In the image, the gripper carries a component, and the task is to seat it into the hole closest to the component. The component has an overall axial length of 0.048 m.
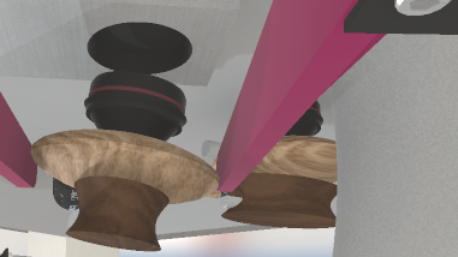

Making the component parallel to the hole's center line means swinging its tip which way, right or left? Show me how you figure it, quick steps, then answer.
Tip at (139, 90)
30 mm back along its center line: (123, 185)
If it were straight, that would be at (137, 185)
The difference has a component of 14.1 px left
At about 3.3 px/mm, that's 14.1 / 3.3 = 4.3 mm
Its tail end leans asin(4.3 / 30) = 8° that way, so its tip points right
Final answer: Left
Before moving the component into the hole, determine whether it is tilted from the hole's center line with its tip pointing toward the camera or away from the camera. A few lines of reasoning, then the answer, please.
If it were straight, the component would be seen about 66° from end-on
It's seen about 70° from end-on
Its tail end leans 70 - 66 = 4° away from the camera, so its tip points toward the camera
Final answer: Toward
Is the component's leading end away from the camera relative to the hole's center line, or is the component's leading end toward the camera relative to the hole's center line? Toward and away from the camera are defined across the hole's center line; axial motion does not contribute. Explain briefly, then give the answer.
Tip at (139, 90), hole at (139, 50)
Gap along the axis ≈ 9.5 mm
Pushed straight in, it lands at (140, 61)
Its miss has a component of 10.6 px away from the camera
Scale that way ≈ 1.6 px/mm
Offset = 10.6 / 1.6 = 6.6 mm
Final answer: Away
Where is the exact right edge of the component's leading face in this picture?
(184, 98)
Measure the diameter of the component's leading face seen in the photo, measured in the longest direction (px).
93 px
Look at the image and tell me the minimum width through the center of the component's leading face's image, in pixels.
33 px
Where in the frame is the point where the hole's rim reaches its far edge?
(139, 74)
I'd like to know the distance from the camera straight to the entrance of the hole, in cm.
16.9 cm
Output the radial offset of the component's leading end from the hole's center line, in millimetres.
6.6 mm
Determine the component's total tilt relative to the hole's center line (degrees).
9 degrees
